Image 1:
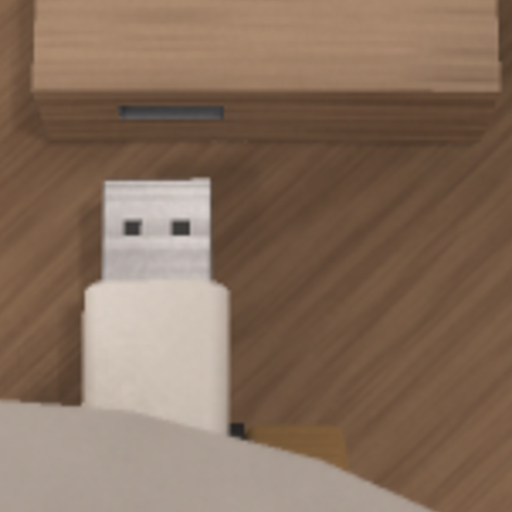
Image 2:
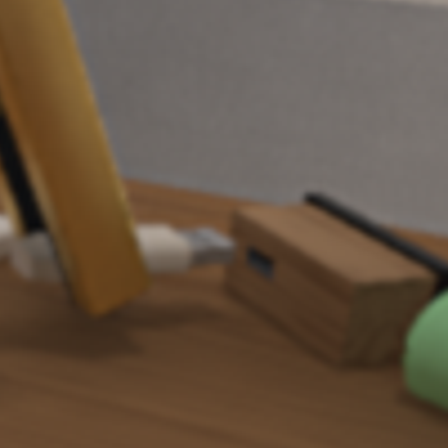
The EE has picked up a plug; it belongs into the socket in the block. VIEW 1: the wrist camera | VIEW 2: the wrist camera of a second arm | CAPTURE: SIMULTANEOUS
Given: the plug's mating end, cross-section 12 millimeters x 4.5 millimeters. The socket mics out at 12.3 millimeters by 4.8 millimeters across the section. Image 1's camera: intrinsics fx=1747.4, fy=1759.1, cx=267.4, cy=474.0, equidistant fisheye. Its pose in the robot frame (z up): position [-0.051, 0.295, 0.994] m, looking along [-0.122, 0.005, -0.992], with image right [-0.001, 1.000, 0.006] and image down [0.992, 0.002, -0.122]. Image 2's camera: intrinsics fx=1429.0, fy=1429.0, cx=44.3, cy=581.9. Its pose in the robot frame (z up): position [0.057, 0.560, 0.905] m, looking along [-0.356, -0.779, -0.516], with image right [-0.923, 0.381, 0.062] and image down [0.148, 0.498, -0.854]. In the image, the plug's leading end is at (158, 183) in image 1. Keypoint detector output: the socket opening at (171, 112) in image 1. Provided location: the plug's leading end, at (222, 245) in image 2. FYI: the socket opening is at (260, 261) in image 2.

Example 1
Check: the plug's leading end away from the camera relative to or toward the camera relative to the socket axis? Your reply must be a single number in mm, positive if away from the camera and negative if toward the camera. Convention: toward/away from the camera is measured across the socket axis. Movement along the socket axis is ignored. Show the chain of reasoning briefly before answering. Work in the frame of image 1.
Image 1: tip at (158, 183), socket at (171, 112)
Image 2: tip at (222, 245), socket at (260, 261)
Let g be the gap along the axis, d the offset away from image 1's camera, and s the offset to the right in image 1
s ≈ -1.3 mm
In image 1 it looks 8.0 mm out along the axis: 0.95 g + 0.32 d = 8.0
In image 2 it looks -4.2 mm across the axis (down is positive): 0.91 d + 0.41 s = -4.2
Solving: g = 9.8 mm, d = -4.0 mm
Answer: -4.0

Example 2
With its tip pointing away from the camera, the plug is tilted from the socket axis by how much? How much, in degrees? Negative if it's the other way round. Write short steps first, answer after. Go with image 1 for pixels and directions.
If it were straight, the plug would be seen about 74° from end-on
It's seen about 73° from end-on
Its rear end leans 74 - 73 = 1° toward the camera, so its tip points away from the camera
Answer: 1

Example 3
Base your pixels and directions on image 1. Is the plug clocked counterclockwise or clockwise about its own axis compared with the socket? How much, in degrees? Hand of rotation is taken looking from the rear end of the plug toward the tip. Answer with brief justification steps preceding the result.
Across its tip, its midline runs from (105, 184) to (211, 183)
Matched to the socket, that would run from (105, 184) to (211, 183)
So it's rolled about 0°
Answer: 0°

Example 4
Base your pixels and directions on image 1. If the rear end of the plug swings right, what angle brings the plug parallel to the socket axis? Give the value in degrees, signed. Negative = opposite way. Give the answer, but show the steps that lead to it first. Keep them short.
Tip at (158, 183)
20 mm back along its center line: (156, 359)
If it were straight, that would be at (156, 359)
The difference has a component of 0.1 px right
At about 9.07 px/mm, that's 0.1 / 9.07 = 0.0 mm
Its rear end leans asin(0.0 / 20) = 0° that way
Answer: 0
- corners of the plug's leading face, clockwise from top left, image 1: (103, 178), (211, 177), (212, 189), (107, 190)
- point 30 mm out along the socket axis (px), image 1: (168, 367)
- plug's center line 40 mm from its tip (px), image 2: (61, 257)
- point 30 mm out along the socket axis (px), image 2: (143, 270)
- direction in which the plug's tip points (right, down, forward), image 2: [0.92, -0.15, 0.36]
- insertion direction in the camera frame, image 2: [0.92, -0.15, 0.36]
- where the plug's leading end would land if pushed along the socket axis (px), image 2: (260, 243)
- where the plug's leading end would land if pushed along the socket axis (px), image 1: (160, 101)

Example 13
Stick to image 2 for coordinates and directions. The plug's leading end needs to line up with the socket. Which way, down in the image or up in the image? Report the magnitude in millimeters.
down, 4.2 mm

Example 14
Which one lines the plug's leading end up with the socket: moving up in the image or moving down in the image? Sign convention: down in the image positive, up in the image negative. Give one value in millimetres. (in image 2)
4.2
